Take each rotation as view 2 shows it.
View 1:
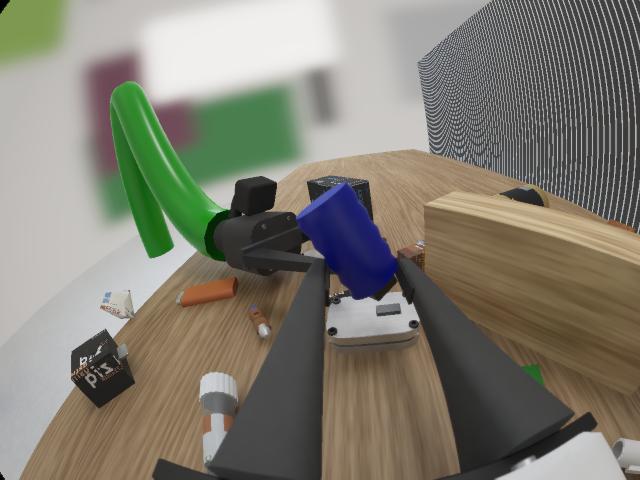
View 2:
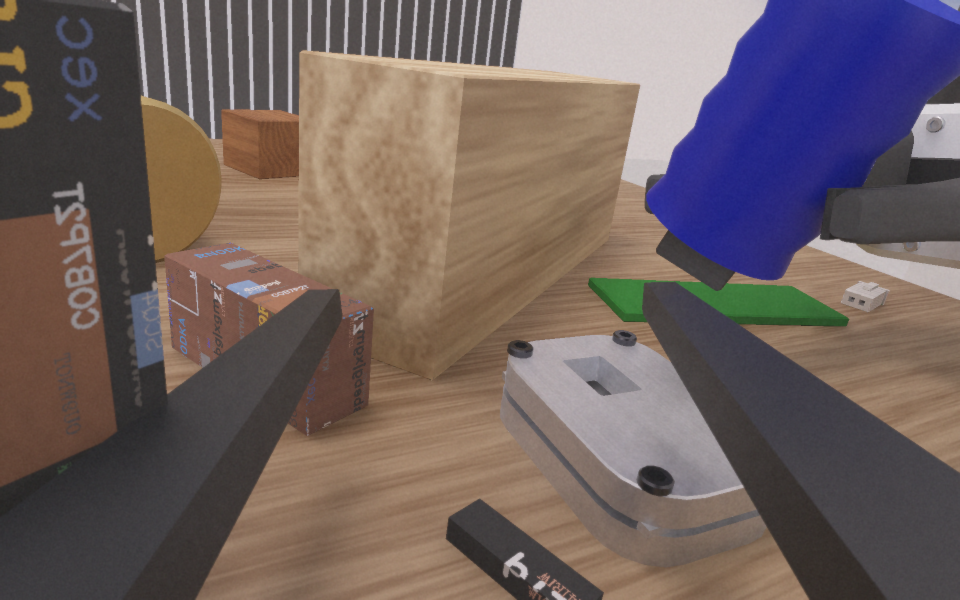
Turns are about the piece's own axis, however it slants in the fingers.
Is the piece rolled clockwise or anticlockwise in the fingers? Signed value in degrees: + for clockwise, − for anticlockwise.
-30
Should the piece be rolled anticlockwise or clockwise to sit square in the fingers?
Clockwise
